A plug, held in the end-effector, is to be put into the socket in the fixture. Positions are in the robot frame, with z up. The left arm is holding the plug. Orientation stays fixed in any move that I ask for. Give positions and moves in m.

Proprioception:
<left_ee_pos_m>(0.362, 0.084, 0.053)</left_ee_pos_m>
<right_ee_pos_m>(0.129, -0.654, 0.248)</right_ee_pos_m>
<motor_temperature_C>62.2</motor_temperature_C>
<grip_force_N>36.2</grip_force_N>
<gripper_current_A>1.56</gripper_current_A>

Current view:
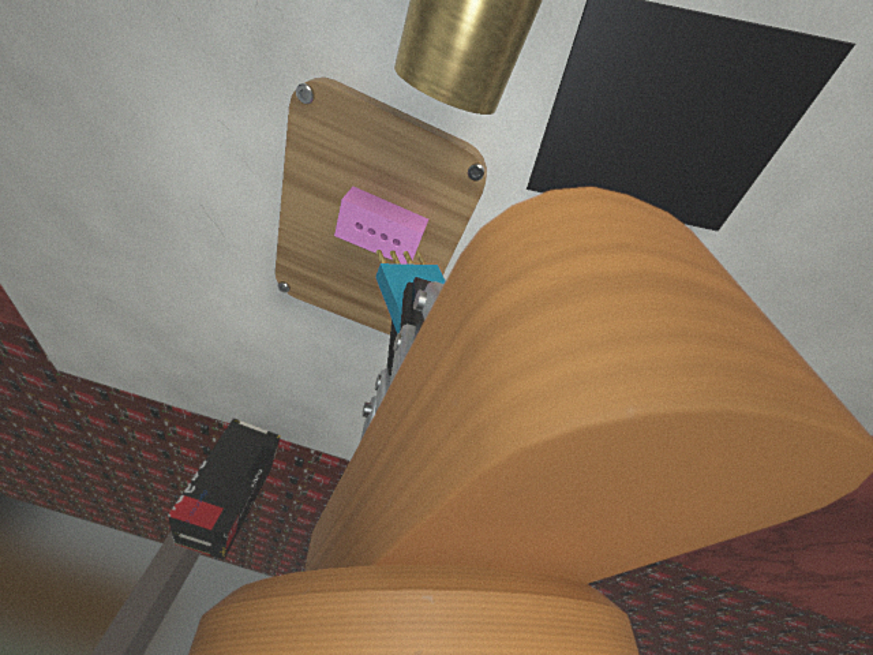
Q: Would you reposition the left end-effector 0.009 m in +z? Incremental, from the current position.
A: (0.000, 0.000, 0.009)

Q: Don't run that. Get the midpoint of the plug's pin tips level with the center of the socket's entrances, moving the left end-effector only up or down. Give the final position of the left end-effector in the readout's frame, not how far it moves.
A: (0.362, 0.084, 0.040)

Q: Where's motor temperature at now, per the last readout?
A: 62.2 C
